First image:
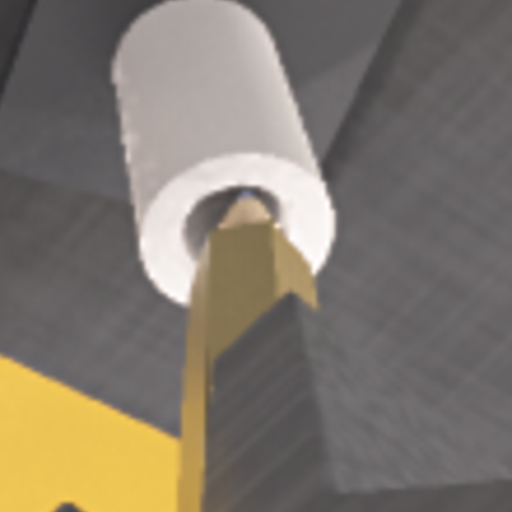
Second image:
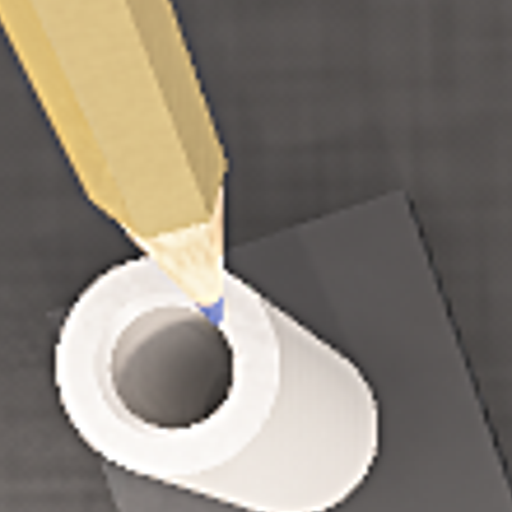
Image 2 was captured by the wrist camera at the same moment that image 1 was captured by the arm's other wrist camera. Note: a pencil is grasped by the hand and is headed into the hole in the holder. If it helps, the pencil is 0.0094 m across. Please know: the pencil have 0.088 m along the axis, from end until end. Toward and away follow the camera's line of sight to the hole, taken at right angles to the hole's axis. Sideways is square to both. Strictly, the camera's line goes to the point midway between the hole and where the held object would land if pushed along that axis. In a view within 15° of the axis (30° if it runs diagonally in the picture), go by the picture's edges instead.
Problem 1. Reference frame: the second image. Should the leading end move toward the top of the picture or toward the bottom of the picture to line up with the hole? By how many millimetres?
Down, 5.2 mm
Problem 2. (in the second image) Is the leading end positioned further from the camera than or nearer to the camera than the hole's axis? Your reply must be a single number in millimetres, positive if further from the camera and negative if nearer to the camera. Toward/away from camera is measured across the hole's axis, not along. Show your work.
The second image: leading end at (217, 319), hole at (168, 365)
The first image: leading end at (246, 195), hole at (238, 236)
Let g be the gap along the axis, d the offset away from the second image's camera, and s the offset downward in the second image
s ≈ -5.2 mm
In the second image it looks -1.6 mm out along the axis: 0.39 g + 0.92 d + 0.04 s = -1.6
In the first image it looks -3.3 mm out along the axis: 0.61 g + 0.09 d + 0.79 s = -3.3
Solving: g = 1.7 mm, d = -2.2 mm
Final answer: -2.2
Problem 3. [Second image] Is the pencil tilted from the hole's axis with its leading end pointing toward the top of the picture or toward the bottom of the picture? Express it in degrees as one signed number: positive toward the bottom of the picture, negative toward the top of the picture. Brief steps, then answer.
Leading end at (217, 319)
30 mm back along its center line: (116, 81)
If it were straight, that would be at (48, 210)
The difference has a component of 147.9 px toward the top of the picture
At about 15.84 px/mm, that's 147.9 / 15.84 = 9.3 mm
Its tail end leans asin(9.3 / 30) = 18° that way, so its leading end points toward the bottom of the picture
Final answer: 18
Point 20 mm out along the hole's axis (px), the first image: (275, 382)
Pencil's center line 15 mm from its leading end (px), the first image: (249, 255)
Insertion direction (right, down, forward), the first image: [-0.20, -0.51, 0.84]
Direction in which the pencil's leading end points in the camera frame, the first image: [-0.07, -0.25, 0.97]
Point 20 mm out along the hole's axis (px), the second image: (58, 308)
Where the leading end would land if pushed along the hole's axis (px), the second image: (224, 324)
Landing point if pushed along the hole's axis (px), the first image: (243, 184)
